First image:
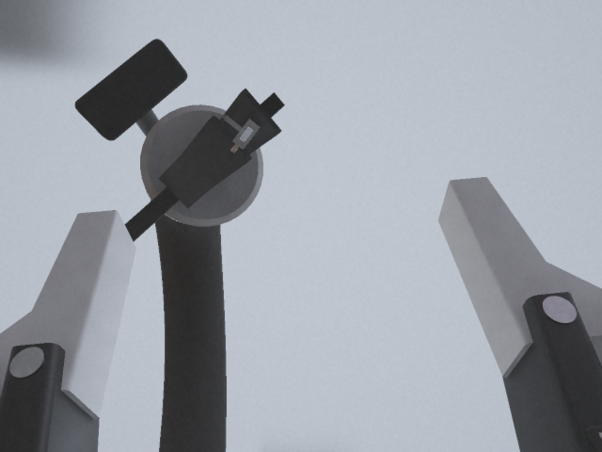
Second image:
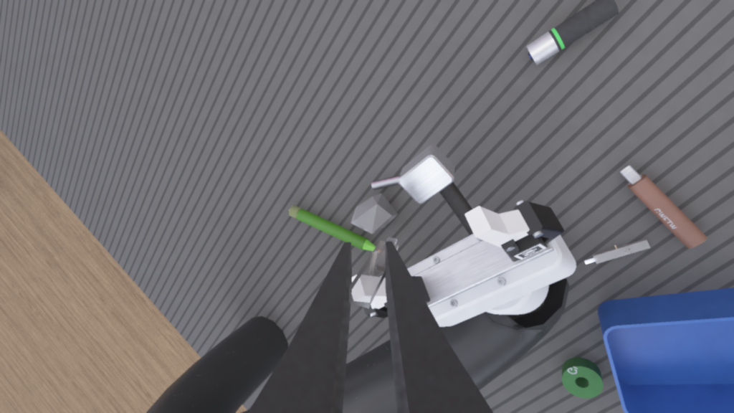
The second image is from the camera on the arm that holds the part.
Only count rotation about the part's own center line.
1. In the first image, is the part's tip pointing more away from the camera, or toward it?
Toward
